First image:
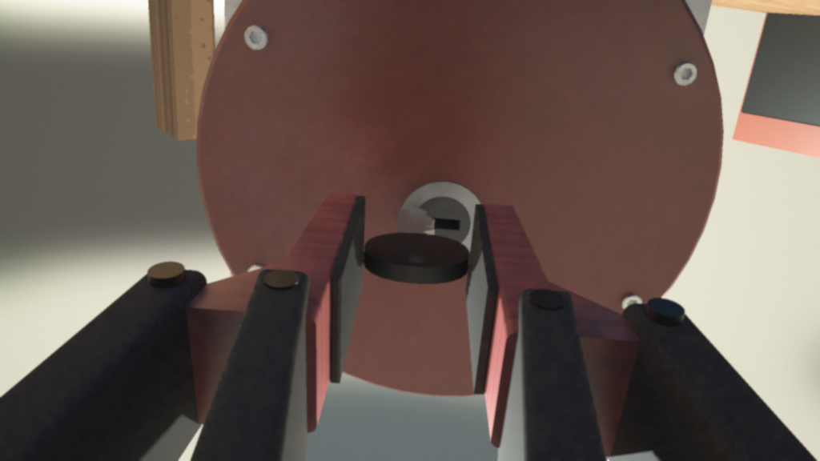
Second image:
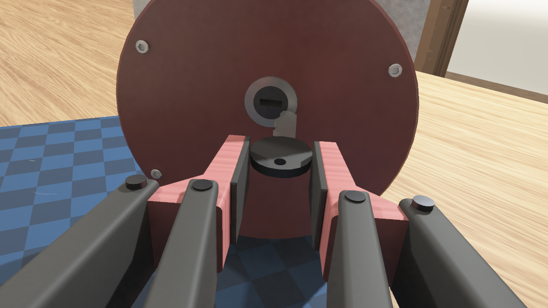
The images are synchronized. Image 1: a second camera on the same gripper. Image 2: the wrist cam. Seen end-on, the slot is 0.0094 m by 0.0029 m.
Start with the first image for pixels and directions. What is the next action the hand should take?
Swing the held key's tail end 4° away from the viewer, pivoting on its tip. Move the held key 6.4 mm to the right and 4.2 mm away from the viewer. Then push it straight in.
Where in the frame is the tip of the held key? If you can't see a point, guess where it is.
(415, 212)
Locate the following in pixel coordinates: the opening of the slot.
(441, 223)
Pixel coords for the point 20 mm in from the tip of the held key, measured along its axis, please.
(416, 236)
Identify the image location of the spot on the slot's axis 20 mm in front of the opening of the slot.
(445, 253)
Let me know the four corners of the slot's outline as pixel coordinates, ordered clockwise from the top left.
(424, 216), (460, 219), (459, 230), (423, 227)
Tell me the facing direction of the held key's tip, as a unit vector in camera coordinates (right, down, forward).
[0.01, -0.28, 0.96]
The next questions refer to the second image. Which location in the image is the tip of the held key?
(286, 113)
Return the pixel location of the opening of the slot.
(270, 103)
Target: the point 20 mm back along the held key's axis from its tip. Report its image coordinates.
(283, 136)
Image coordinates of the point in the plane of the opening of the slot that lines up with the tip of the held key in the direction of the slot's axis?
(286, 111)
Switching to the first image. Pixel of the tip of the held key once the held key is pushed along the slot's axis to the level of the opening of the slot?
(415, 210)
